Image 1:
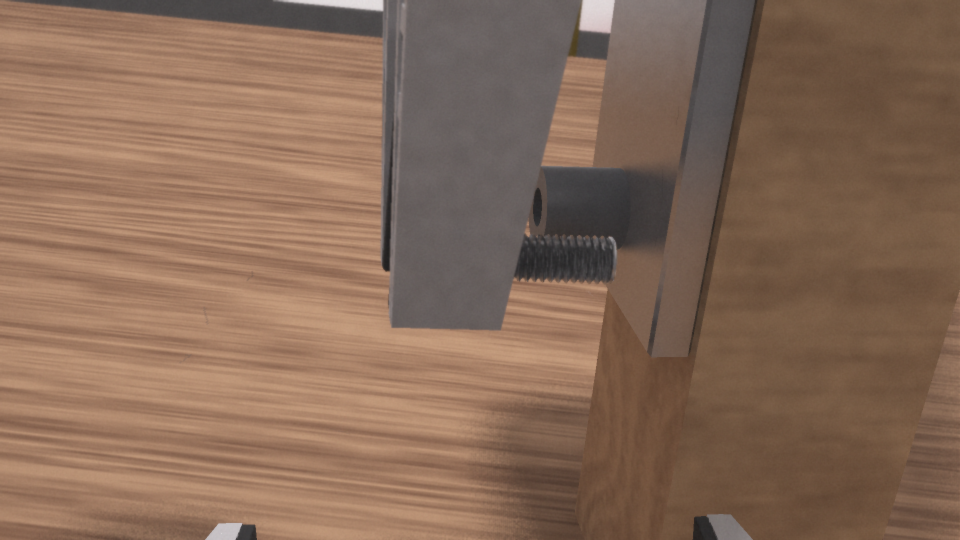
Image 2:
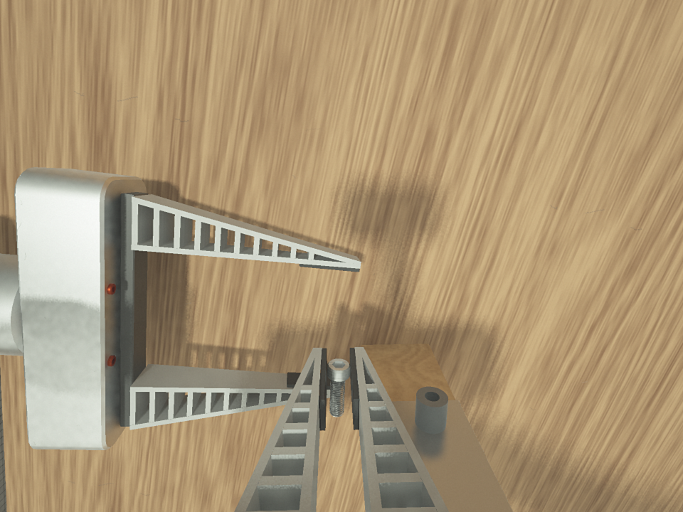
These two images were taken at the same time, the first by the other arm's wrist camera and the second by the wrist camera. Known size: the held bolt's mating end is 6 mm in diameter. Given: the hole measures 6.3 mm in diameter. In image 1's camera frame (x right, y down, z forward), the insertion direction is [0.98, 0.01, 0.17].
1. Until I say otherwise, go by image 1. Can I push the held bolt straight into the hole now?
No. Swing the held bolt's tail end 3° nearer to the camera, pivoting on its tip. Move the held bolt 7.3 mm toward the top of the picture and 41.6 mm further from the camera. Then slide it straight in.
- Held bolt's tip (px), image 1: [611, 260]
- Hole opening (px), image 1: [537, 207]
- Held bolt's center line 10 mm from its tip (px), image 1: [530, 257]
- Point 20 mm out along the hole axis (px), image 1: [415, 204]
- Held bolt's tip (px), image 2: [336, 412]
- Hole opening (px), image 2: [432, 396]
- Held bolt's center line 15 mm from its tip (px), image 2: [338, 380]
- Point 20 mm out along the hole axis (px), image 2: [435, 355]
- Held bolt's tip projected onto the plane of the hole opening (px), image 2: [336, 412]
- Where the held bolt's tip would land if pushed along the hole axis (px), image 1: [613, 260]
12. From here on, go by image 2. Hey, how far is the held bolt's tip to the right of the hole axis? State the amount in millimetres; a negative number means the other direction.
-39.5
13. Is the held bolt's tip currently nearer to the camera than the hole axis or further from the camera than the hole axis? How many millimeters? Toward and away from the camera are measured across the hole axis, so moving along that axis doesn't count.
15.1 mm nearer
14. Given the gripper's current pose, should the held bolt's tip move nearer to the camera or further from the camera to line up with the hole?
Further
